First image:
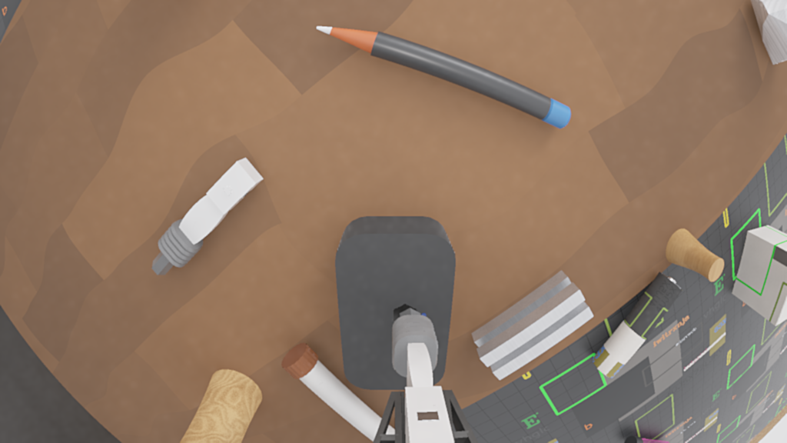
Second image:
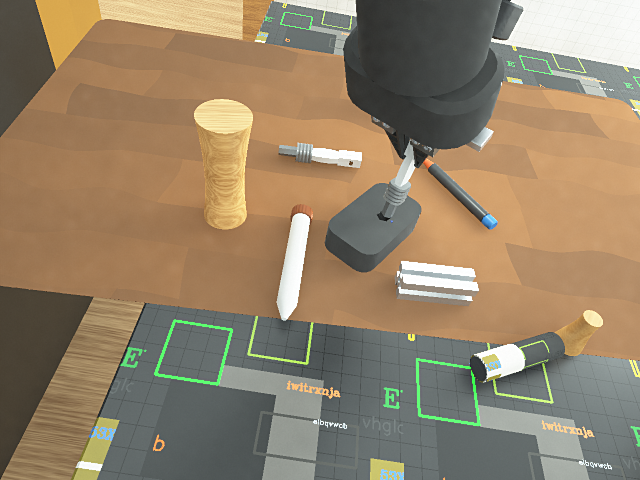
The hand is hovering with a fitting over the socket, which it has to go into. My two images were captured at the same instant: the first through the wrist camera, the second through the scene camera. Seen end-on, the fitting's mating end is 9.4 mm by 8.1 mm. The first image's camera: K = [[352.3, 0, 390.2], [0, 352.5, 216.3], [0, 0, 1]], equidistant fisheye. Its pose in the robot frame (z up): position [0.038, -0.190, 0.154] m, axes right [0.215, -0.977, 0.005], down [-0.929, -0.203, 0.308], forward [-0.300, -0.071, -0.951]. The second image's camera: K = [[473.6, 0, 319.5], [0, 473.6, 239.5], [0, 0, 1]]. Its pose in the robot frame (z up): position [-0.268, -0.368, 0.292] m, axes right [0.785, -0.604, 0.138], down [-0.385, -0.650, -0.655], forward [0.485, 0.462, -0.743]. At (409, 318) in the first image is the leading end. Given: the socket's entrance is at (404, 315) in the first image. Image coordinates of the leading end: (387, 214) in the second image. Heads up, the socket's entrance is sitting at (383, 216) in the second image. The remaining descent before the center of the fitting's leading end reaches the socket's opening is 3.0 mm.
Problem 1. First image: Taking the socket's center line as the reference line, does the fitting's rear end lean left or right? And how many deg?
1° right
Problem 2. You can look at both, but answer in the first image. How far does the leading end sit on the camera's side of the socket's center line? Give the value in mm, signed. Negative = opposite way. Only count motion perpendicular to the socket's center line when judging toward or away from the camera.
0.5
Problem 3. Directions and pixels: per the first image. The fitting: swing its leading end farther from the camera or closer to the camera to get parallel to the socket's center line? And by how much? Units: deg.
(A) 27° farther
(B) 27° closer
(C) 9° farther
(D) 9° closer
D
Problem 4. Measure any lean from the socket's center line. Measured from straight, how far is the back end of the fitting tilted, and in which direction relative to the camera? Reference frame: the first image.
9°, toward the camera
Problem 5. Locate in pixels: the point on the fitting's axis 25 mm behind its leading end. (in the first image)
(414, 348)
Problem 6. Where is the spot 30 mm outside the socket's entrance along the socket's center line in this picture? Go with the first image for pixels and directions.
(408, 364)
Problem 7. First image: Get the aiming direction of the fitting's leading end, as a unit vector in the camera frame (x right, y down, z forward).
[-0.01, -0.15, 0.99]
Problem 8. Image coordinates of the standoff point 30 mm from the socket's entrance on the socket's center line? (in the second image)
(393, 188)
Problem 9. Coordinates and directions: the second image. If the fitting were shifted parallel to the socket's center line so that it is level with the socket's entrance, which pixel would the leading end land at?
(386, 217)
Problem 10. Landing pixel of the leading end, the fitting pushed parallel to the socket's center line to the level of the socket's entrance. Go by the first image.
(409, 314)
